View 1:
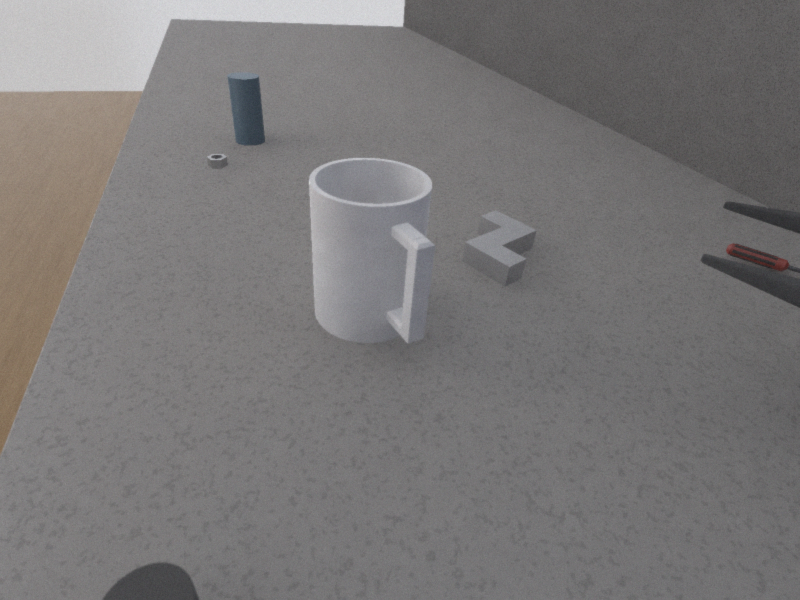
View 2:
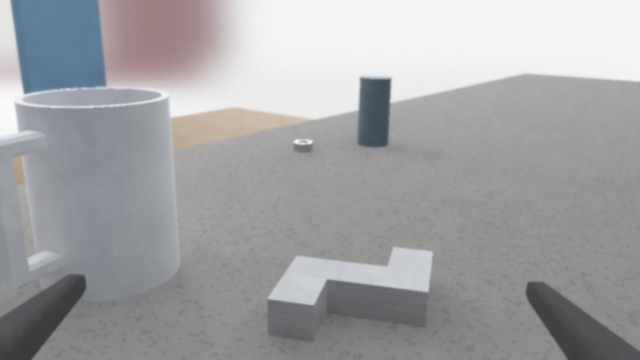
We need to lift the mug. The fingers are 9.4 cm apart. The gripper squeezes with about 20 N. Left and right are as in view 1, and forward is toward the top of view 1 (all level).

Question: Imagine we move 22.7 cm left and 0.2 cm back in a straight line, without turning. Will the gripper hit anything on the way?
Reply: Yes.
